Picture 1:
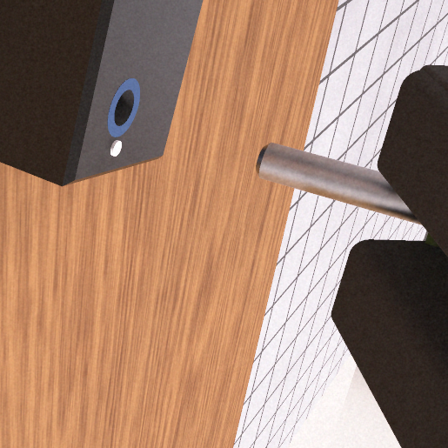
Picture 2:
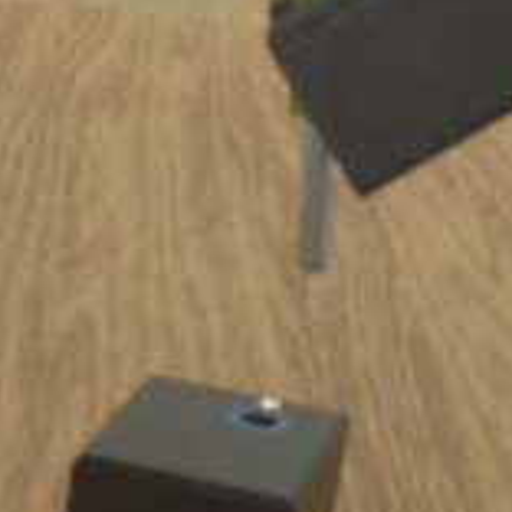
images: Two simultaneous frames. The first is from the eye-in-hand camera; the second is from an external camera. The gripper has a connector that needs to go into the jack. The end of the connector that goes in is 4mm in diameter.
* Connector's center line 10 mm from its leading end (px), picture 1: [355, 185]
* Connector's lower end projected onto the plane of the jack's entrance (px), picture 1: [109, 109]
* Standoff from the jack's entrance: 19 mm
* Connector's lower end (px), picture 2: [314, 270]
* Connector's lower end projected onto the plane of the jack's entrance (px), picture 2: [289, 426]
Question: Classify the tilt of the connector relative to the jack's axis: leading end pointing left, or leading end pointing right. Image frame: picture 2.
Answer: Right
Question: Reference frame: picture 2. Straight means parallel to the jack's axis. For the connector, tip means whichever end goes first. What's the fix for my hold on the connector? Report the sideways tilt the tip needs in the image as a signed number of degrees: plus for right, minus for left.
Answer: -6°
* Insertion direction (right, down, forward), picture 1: [-0.79, -0.36, 0.50]
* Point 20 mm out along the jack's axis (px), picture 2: [284, 256]
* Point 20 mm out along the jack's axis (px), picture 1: [279, 158]
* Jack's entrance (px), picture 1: [124, 107]
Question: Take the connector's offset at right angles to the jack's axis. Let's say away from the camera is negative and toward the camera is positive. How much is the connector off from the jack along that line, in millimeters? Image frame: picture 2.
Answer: +1 mm
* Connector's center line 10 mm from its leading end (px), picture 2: [318, 183]
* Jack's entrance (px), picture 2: [259, 420]
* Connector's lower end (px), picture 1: [260, 158]
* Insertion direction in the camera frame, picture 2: [-0.08, 0.91, 0.40]
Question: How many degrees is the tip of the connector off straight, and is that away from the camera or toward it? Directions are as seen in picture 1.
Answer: 5°, toward the camera
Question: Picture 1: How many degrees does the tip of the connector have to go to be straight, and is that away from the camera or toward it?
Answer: 5°, away from the camera
